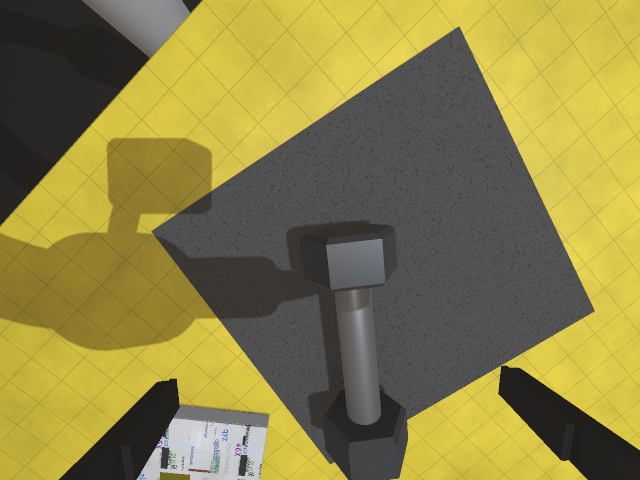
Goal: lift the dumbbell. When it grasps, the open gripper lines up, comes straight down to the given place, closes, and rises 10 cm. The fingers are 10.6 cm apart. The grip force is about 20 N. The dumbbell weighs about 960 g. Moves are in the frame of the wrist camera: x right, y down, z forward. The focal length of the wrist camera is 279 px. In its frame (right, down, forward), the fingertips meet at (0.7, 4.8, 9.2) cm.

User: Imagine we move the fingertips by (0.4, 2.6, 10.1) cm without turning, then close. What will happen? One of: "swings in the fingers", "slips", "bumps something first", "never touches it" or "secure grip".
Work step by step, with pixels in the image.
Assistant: Open fingertips: (259, 349) and (412, 344)
Their height above the table: 2.3 cm
Way in: clear.
The fingers overlap it by 1.5 cm from their tips.
Width at the pads: 2.4 cm
Once gripped, the pads press on it head-on.
Weight: about 960 g
Center of mass: (357, 347), 0.1 cm horizontally from the middle of where it's gripped
The pads can hold that.
Answer: secure grip
